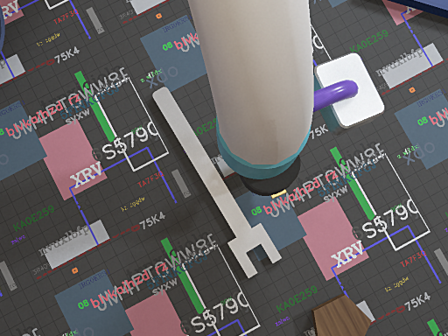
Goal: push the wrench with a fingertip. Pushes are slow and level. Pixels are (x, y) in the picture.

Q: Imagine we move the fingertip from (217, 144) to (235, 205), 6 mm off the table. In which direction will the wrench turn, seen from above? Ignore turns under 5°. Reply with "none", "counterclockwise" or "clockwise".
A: none
